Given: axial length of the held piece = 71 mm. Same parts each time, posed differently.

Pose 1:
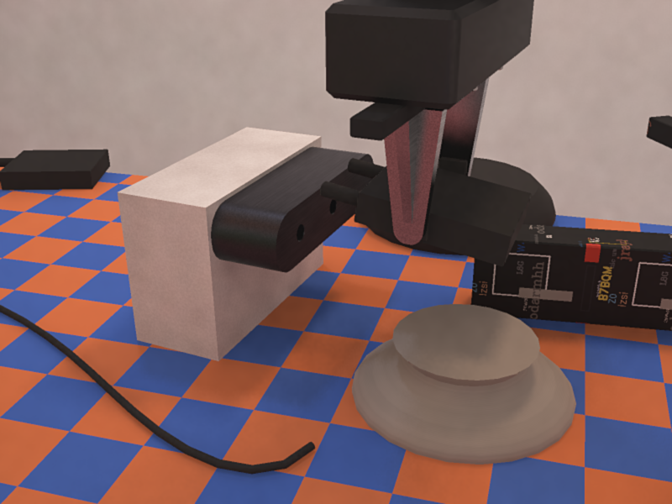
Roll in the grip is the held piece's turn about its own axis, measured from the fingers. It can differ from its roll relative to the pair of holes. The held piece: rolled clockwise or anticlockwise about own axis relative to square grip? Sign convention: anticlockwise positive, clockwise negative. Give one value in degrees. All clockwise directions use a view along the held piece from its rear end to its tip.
-0.2
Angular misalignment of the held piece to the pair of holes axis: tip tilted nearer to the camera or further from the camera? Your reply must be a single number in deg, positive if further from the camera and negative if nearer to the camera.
-6.3
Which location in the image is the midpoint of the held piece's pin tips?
[336, 175]
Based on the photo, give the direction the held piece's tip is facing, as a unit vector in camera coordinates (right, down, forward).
[-0.92, -0.29, 0.27]

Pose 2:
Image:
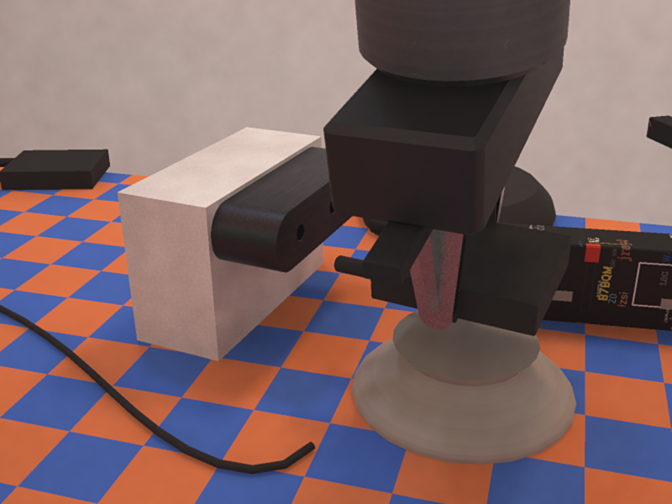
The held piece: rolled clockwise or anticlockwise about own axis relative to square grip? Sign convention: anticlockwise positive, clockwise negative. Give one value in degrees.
-4.8
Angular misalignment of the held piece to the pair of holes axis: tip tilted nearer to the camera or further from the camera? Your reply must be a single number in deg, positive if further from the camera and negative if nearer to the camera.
+2.6
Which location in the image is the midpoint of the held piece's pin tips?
[355, 243]
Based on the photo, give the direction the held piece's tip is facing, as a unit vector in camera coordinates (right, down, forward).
[-0.89, -0.19, 0.42]

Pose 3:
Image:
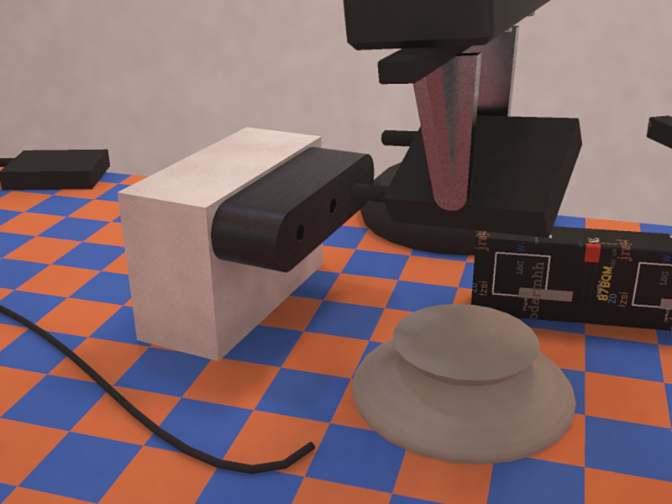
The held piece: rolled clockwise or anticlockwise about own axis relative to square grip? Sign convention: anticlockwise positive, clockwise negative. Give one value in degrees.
+26.6
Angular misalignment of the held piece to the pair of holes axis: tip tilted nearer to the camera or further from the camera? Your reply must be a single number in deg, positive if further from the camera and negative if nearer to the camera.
+7.7
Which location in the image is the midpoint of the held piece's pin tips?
[369, 163]
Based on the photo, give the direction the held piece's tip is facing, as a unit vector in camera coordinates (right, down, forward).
[-0.86, -0.11, 0.50]

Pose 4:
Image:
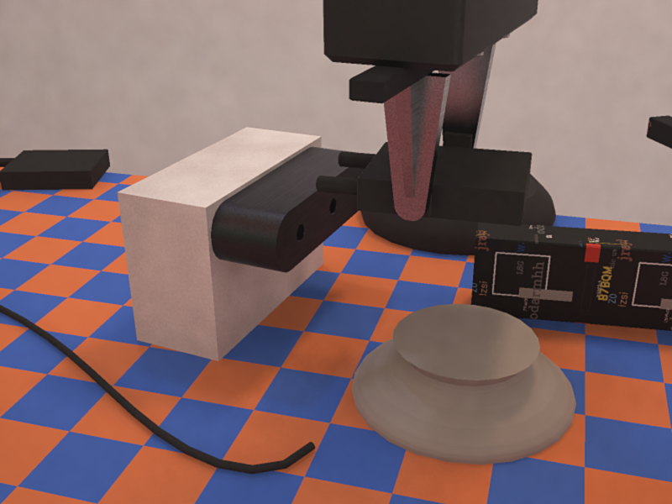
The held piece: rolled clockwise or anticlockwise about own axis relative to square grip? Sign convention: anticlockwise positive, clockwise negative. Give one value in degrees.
0.0
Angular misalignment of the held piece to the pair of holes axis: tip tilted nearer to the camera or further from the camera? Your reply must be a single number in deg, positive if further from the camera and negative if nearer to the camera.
-8.0
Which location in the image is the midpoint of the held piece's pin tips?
[329, 170]
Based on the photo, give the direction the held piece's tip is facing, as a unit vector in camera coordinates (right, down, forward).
[-0.96, -0.11, 0.25]

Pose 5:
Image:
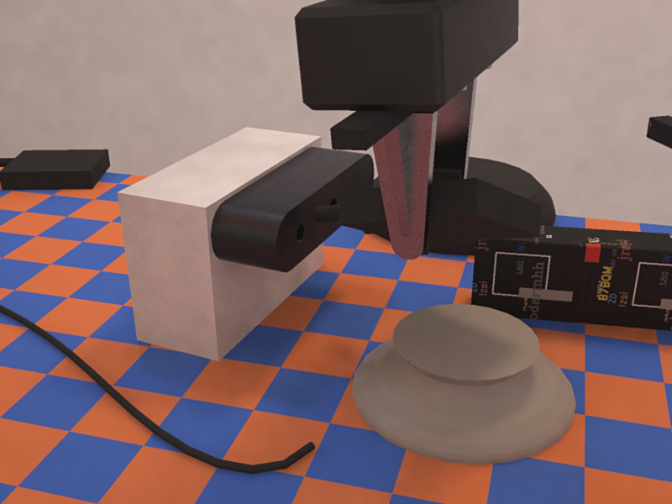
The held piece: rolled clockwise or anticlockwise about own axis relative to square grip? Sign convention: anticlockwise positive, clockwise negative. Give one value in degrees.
-32.2
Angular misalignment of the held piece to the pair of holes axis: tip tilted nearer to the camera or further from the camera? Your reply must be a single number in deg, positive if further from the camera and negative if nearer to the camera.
+18.6
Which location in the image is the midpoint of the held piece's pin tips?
[342, 220]
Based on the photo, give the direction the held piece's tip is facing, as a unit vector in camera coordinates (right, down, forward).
[-0.76, 0.03, 0.65]

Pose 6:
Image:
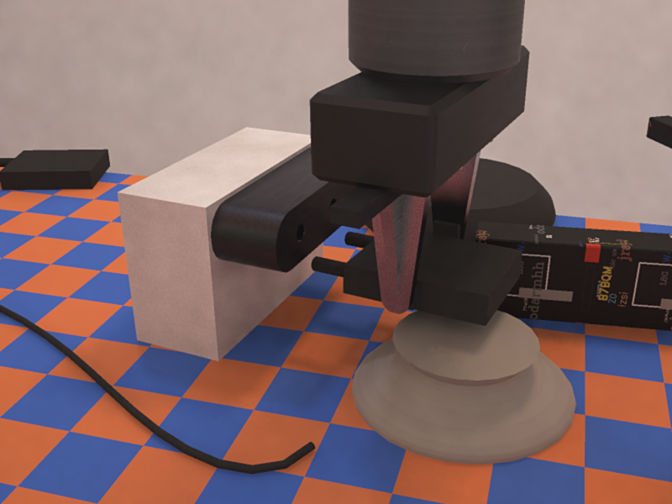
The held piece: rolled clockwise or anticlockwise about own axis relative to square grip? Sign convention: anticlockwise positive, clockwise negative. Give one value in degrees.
-1.6
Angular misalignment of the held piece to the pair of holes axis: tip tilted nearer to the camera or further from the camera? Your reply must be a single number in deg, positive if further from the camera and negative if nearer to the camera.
+2.5
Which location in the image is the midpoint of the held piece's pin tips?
[331, 250]
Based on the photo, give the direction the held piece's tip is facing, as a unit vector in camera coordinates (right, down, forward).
[-0.89, -0.18, 0.42]

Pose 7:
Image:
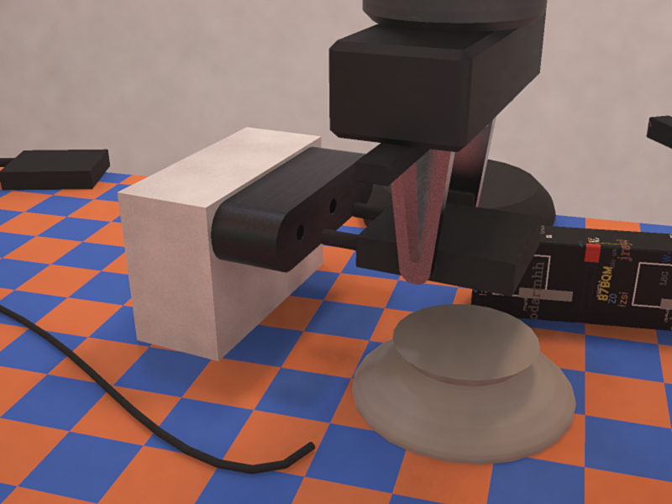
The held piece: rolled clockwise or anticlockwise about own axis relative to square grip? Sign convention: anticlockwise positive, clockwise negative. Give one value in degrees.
0.0
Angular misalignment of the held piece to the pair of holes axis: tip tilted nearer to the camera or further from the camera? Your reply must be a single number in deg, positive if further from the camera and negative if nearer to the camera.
0.0
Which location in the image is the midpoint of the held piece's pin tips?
[338, 222]
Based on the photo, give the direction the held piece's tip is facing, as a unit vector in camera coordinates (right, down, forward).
[-0.91, -0.17, 0.38]

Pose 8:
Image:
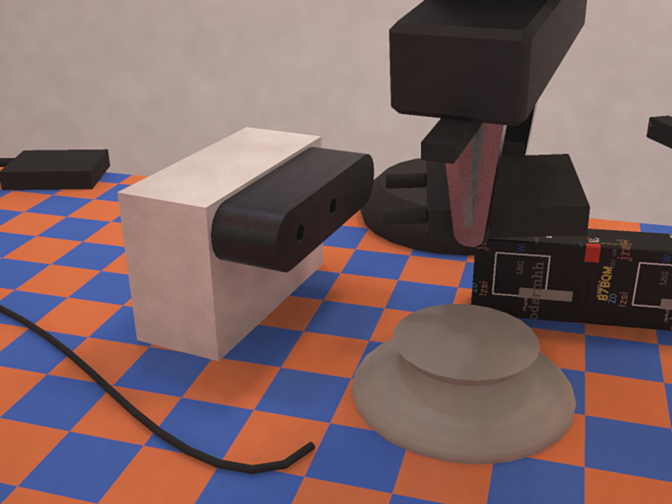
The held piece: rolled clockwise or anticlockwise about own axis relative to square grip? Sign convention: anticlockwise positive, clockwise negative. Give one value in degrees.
+0.2
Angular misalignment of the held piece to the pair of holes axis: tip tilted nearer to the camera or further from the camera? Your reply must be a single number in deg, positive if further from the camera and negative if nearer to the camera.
-16.4
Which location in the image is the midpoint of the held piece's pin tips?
[384, 198]
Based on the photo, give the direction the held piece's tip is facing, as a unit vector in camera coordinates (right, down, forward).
[-0.99, 0.02, 0.11]
